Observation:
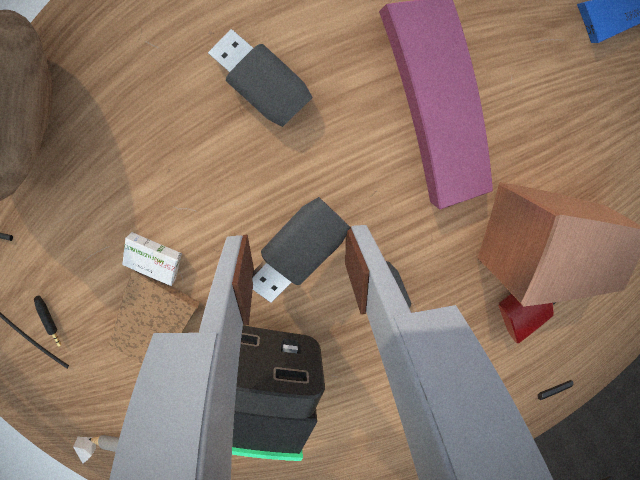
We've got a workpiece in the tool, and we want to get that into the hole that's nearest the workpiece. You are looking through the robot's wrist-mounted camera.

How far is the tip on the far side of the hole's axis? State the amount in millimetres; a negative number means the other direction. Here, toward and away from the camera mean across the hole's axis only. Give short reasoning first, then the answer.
Tip at [258, 291], hole at [243, 338]
Gap along the axis ≈ 29.3 mm
Pushed straight in, it lands at [249, 345]
Its miss has a component of 5.2 px closer to the camera
Scale that way ≈ 1.67 px/mm
Offset = 5.2 / 1.67 = 3.1 mm
Final answer: -3.1
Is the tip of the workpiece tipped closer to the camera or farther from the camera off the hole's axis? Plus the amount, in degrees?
closer, 8°
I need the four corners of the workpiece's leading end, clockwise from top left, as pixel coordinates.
[245, 278], [270, 296], [271, 303], [245, 284]
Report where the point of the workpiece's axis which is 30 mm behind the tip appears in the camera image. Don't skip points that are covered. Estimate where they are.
[315, 232]
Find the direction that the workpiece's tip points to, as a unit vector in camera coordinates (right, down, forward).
[-0.69, 0.71, 0.14]
